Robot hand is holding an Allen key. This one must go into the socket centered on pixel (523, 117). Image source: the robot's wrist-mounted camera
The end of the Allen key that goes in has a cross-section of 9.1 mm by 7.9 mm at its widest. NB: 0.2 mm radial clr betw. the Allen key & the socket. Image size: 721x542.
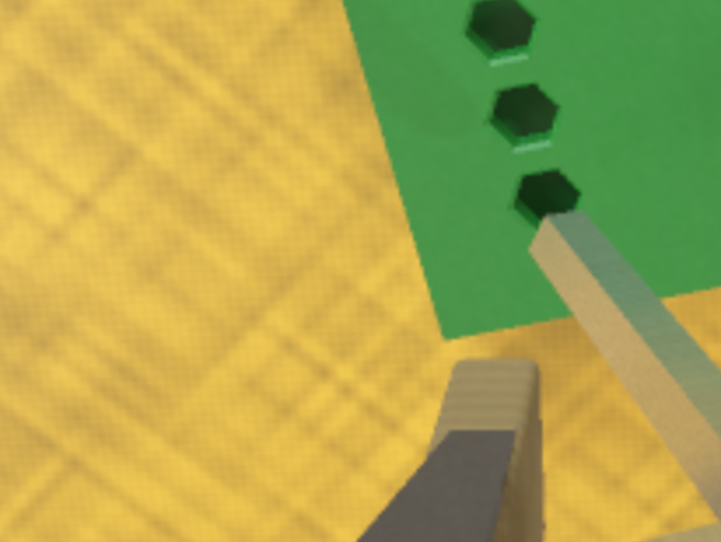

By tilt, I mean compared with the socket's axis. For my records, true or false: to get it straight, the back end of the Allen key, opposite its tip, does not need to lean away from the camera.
False

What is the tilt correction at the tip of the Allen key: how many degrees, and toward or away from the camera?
10° toward the camera

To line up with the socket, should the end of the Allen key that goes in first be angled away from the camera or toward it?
toward

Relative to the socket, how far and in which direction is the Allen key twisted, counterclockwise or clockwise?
It's twisted 12° clockwise.

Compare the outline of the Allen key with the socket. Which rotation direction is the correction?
Counterclockwise

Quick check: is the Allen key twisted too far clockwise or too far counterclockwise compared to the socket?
clockwise

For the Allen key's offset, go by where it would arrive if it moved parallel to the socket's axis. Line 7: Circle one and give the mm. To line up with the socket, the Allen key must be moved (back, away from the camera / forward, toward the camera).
Forward, toward the camera, 6.1 mm

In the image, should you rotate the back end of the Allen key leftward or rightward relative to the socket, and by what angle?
Leftward, 20°

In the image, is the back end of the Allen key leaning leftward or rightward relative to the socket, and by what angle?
Rightward, 20°

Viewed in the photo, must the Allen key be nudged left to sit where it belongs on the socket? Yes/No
Yes

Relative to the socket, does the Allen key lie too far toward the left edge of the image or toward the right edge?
It lies too far toward the right edge.

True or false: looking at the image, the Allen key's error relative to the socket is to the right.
True
